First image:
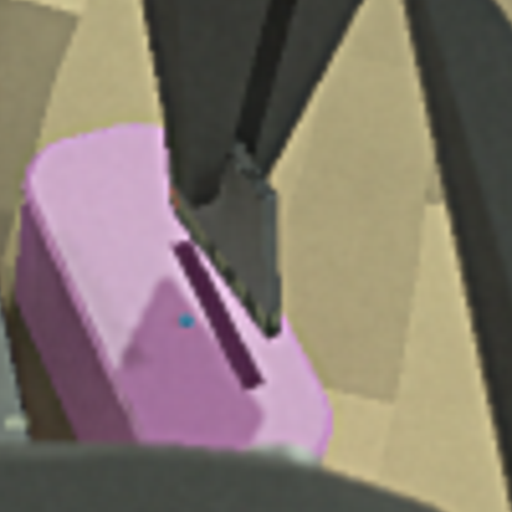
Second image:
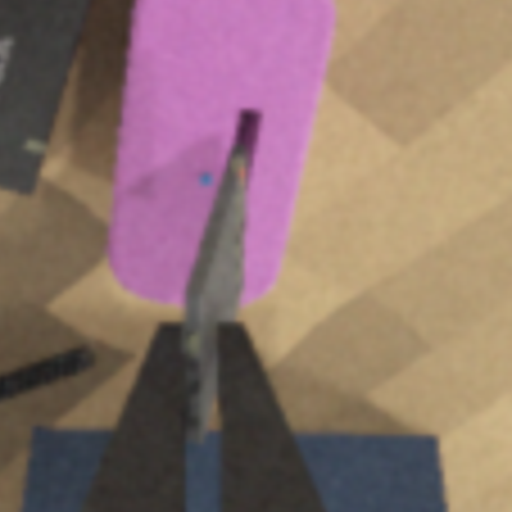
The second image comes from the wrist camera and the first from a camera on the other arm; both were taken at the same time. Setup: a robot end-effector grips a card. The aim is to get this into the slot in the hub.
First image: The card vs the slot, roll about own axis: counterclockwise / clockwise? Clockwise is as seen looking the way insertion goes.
Counterclockwise
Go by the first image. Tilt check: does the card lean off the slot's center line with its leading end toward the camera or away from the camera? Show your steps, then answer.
Leading end at (224, 271)
10 mm back along its center line: (222, 229)
If it were straight, that would be at (235, 225)
The difference has a component of 6.0 px toward the camera
At about 6.16 px/mm, that's 6.0 / 6.16 = 1.0 mm
Its back end leans asin(1.0 / 10) = 6° that way, so its leading end points away from the camera
=> Away
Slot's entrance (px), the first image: (216, 312)
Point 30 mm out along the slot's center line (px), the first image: (249, 173)
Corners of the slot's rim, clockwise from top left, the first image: (169, 244), (191, 238), (266, 384), (243, 391)
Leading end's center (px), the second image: (238, 218)
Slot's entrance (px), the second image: (237, 182)
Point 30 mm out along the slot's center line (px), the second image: (239, 322)
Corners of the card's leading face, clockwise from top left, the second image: (232, 144), (247, 145), (244, 286), (230, 285)
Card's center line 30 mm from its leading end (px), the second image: (196, 362)
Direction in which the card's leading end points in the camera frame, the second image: [0.20, -0.73, 0.65]
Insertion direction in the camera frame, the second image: [0.02, -0.76, 0.64]
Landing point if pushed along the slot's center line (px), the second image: (238, 180)
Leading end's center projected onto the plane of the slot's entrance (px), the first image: (215, 310)
